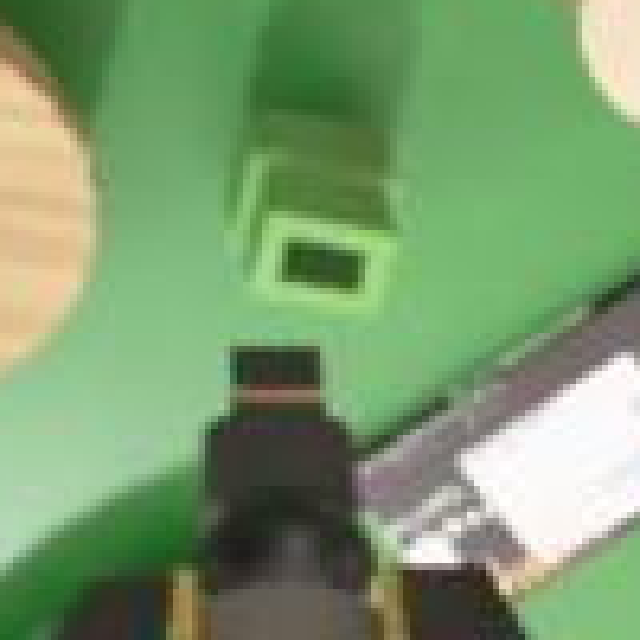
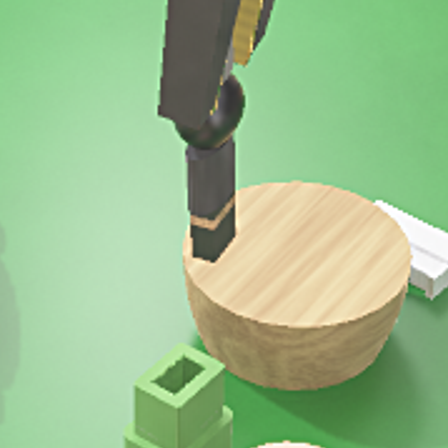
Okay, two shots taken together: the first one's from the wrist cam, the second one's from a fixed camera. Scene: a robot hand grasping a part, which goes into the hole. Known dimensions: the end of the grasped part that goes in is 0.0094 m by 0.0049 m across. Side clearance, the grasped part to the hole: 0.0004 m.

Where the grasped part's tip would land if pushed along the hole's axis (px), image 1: (263, 240)
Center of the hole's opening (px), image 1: (323, 266)
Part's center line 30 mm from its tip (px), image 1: (284, 551)
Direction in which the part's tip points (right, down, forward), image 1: [-0.06, -0.47, 0.88]
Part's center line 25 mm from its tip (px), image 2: (209, 138)
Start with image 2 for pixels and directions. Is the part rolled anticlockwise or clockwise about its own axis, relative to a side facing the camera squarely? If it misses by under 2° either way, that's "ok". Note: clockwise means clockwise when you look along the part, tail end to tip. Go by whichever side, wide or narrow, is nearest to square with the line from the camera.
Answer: Clockwise
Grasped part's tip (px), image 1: (274, 363)
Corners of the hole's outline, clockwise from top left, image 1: (288, 237), (369, 253), (357, 294), (277, 278)
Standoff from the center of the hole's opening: 0.028 m
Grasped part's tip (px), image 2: (214, 247)
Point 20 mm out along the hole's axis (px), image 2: (181, 298)
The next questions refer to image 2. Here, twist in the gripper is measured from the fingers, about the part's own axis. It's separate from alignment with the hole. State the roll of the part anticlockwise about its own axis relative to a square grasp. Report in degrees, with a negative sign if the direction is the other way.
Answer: -5
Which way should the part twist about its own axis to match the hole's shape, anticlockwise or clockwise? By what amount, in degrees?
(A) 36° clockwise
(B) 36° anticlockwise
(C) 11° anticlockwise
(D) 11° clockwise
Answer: D
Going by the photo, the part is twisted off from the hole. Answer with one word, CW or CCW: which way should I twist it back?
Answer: CW
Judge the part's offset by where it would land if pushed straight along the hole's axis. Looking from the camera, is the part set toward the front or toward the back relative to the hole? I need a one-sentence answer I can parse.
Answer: It is set toward the back.
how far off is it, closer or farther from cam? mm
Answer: farther, 5 mm
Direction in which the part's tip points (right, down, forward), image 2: [0.08, 0.77, 0.64]
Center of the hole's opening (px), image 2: (179, 374)
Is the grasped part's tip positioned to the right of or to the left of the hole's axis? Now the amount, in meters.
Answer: Right, 0.006 m
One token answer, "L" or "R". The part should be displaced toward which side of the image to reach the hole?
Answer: L
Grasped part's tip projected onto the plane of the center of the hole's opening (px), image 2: (210, 357)
